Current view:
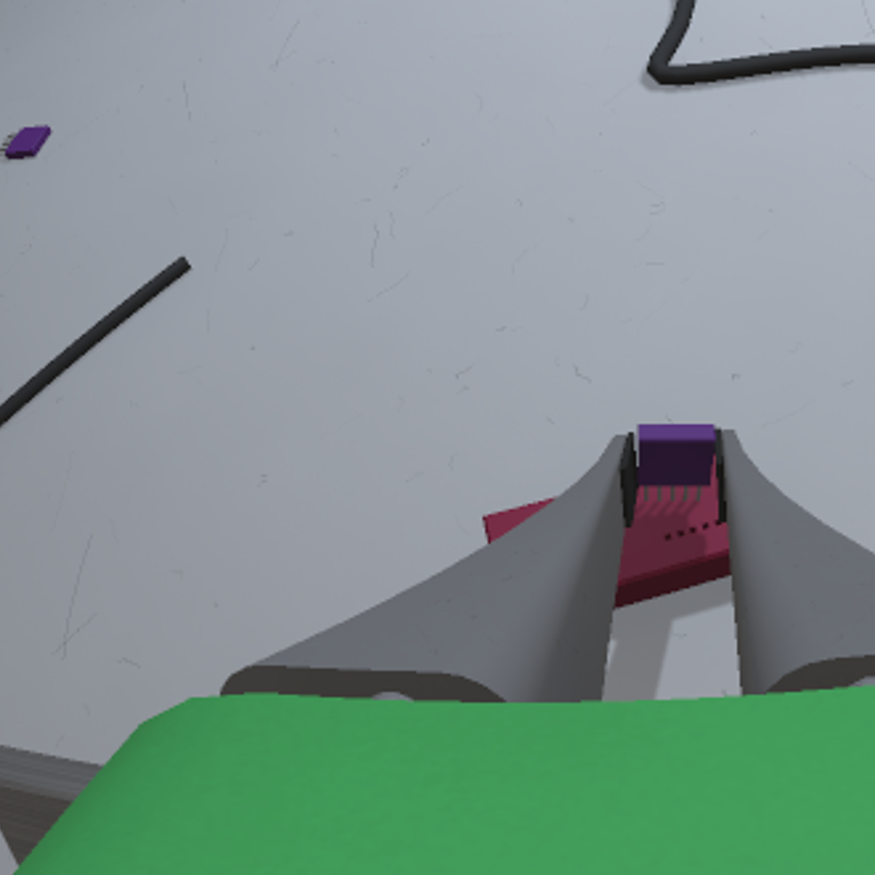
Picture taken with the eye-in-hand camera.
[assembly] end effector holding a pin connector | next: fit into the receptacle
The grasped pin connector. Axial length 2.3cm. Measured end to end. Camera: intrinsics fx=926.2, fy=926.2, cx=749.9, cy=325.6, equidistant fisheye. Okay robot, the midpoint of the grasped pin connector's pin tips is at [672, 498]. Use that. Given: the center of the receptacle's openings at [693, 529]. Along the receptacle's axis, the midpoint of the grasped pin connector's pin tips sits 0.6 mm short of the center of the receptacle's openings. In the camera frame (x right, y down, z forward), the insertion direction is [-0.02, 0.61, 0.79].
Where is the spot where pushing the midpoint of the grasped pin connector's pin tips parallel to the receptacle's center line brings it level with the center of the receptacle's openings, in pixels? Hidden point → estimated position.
[672, 500]
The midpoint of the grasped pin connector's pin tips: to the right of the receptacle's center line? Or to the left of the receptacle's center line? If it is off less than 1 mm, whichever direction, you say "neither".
Left
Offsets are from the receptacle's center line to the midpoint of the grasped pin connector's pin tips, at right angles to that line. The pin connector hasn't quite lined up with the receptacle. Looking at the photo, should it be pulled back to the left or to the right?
It should be pulled back to the right.
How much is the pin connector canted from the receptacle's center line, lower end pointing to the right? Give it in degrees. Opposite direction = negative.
-5
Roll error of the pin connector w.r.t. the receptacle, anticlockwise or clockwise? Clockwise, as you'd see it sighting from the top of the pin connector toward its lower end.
Clockwise
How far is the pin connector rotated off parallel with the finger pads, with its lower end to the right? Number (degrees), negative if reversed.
-6
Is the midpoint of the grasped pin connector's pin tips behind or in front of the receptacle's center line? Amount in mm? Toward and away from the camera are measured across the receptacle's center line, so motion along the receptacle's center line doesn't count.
Behind, 7 mm
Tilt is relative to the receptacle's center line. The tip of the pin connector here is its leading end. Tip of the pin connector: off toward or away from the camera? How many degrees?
Toward, 3°
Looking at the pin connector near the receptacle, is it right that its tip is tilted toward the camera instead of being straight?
Yes
